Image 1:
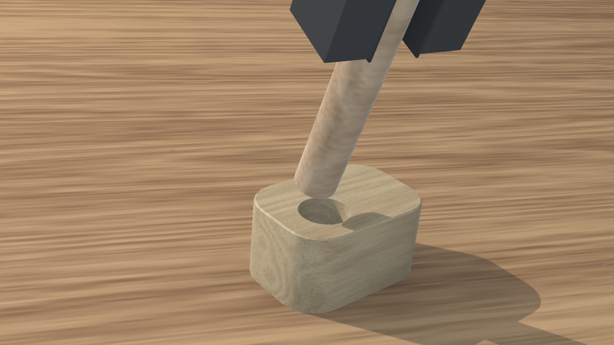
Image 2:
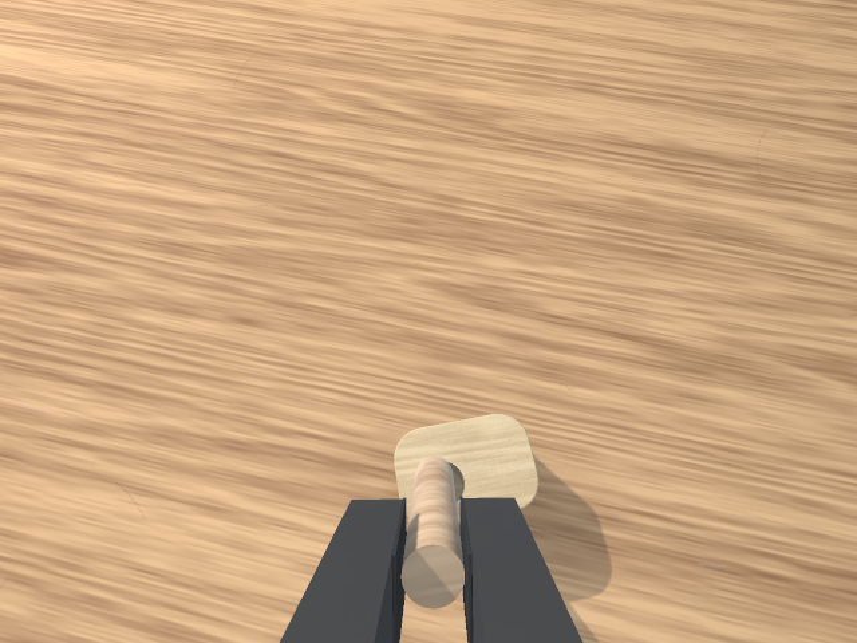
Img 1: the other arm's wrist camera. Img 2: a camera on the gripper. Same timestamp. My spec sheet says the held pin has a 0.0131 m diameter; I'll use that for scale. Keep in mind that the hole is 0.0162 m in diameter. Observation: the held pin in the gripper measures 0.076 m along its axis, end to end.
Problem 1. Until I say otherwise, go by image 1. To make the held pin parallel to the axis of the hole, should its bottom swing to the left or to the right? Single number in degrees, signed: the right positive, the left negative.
+12

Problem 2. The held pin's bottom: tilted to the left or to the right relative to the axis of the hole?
Left

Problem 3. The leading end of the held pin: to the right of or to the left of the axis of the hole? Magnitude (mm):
4 mm left

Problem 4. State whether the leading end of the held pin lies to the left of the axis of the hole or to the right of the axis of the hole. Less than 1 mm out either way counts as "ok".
Left

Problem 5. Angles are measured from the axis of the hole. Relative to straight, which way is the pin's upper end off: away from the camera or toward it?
Its upper end is off toward the camera.

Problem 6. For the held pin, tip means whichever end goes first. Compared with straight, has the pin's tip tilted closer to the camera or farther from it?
Farther from the camera.
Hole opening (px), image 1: (324, 210)
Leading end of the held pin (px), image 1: (315, 182)
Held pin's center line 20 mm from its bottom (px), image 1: (334, 135)
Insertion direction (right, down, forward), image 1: [-0.08, 0.89, 0.45]
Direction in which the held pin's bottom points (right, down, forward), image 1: [-0.26, 0.66, 0.70]
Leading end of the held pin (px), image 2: (434, 475)
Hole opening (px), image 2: (442, 484)
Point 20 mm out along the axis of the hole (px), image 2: (442, 477)
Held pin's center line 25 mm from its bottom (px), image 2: (434, 497)
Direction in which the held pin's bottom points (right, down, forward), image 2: [0.01, 0.01, 1.00]
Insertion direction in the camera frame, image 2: [0.01, 0.38, 0.92]
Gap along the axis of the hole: 9 mm
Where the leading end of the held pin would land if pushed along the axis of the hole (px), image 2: (434, 478)
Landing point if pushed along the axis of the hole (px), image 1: (312, 209)

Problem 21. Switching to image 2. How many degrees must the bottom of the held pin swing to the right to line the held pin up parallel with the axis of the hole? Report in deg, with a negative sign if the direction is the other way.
0

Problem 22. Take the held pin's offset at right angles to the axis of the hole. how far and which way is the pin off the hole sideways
3 mm left
